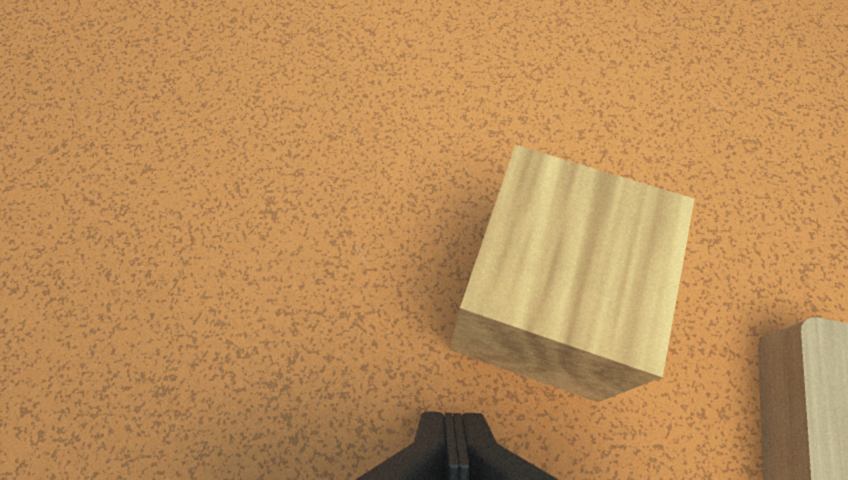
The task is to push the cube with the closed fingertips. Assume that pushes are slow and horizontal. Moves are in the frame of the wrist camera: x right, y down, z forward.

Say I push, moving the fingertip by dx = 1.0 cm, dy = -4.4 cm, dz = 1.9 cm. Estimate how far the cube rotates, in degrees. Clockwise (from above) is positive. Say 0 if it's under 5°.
32

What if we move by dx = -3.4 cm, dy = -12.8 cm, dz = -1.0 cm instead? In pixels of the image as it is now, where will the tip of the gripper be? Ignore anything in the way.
(334, 5)

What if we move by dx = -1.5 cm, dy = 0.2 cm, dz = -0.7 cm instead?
(400, 458)
